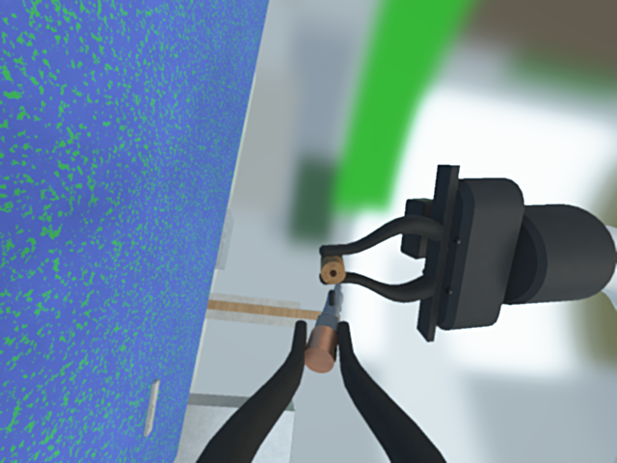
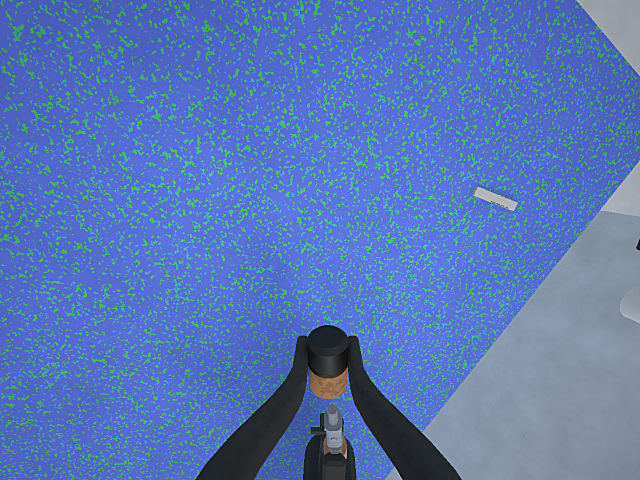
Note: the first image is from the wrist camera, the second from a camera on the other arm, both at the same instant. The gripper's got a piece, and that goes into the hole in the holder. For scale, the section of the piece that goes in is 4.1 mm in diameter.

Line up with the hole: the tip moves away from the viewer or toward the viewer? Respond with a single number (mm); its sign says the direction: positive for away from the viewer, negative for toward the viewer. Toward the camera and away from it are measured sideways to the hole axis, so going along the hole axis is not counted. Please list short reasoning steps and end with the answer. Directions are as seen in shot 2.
Shot 2: tip at (332, 409), hole at (327, 381)
Shot 1: tip at (338, 286), hole at (333, 273)
Let g be the gap along the axis, d the offset away from shot 2's camera, and s the offset to the right in shot 2
s ≈ 1.7 mm
In shot 2 it looks 9.8 mm out along the axis: 0.61 g - 0.79 d + 0.01 s = 9.8
In shot 1 it looks 2.3 mm across the axis (right is positive): -1.0 d - 0.08 s = 2.3
Solving: g = 12.9 mm, d = -2.4 mm
Answer: +2.4
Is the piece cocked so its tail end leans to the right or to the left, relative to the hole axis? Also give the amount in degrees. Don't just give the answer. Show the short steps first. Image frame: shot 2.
Tip at (332, 409)
50 mm back along its center line: (335, 451)
If it were straight, that would be at (331, 476)
The difference has a component of 3.9 px to the right
At about 1.99 px/mm, that's 3.9 / 1.99 = 2.0 mm
Its tail end leans asin(2.0 / 50) = 2° that way, so its tip points to the left
Answer: 2° right
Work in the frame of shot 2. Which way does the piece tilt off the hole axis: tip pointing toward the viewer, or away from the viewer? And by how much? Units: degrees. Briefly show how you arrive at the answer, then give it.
Tip at (332, 409)
50 mm back along its center line: (335, 451)
If it were straight, that would be at (331, 476)
The difference has a component of 23.2 px away from the viewer
At about 2.34 px/mm, that's 23.2 / 2.34 = 9.9 mm
Its tail end leans asin(9.9 / 50) = 11° that way, so its tip points toward the viewer
Answer: 11° toward
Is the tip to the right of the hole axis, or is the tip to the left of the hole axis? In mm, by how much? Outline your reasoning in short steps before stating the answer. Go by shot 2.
Tip at (332, 409), hole at (327, 381)
Gap along the axis ≈ 12.8 mm
Pushed straight in, it lands at (332, 387)
Its miss has a component of 4.3 px to the right
Scale that way ≈ 2.54 px/mm
Offset = 4.3 / 2.54 = 1.7 mm
Answer: 1.7 mm right
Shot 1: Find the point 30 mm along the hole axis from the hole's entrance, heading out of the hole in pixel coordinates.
(335, 300)
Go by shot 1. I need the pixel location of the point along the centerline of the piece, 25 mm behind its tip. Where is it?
(330, 314)
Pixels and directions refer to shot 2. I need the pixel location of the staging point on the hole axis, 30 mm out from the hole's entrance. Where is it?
(328, 428)
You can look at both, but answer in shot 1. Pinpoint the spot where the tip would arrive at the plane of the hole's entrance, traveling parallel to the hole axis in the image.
(337, 276)
